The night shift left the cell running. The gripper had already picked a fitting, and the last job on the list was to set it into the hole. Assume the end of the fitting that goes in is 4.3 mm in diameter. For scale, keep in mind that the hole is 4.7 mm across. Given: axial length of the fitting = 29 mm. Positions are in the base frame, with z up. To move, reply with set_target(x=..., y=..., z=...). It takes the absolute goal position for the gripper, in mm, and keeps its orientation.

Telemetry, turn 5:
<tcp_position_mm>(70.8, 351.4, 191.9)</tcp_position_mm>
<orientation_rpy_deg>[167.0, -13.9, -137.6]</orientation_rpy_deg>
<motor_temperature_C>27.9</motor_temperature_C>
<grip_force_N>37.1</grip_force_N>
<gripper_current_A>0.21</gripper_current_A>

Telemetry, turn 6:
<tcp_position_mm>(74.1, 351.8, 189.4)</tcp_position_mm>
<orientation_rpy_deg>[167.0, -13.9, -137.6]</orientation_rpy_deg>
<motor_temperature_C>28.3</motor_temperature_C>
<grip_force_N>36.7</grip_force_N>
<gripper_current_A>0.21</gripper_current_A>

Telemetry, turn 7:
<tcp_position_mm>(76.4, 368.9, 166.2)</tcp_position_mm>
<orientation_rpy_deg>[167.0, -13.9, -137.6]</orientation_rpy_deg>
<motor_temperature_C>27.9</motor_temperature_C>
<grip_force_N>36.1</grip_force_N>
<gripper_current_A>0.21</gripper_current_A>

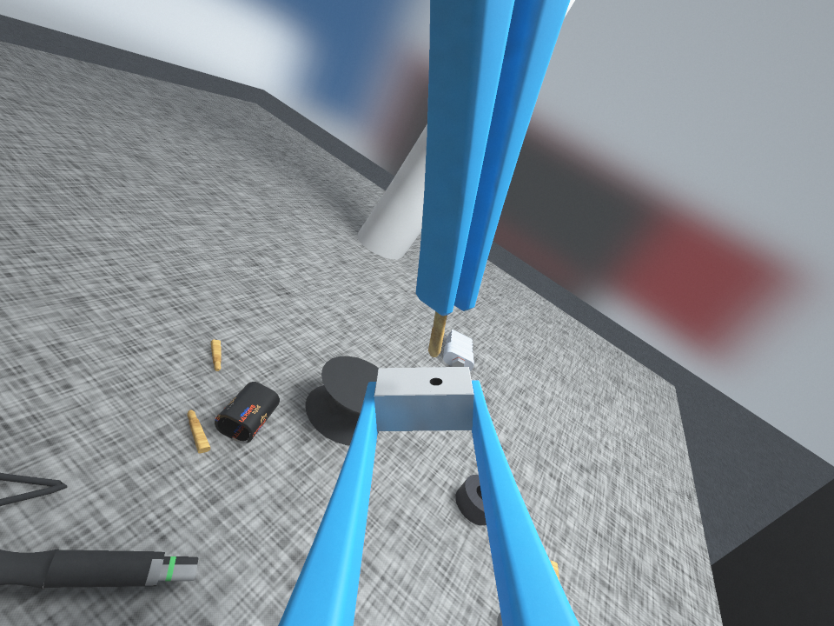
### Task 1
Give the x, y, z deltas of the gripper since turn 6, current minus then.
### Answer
(2.3, 17.1, -23.2)
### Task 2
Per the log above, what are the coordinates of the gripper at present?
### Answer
(76.4, 368.9, 166.2)
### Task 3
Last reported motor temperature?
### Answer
27.9 C
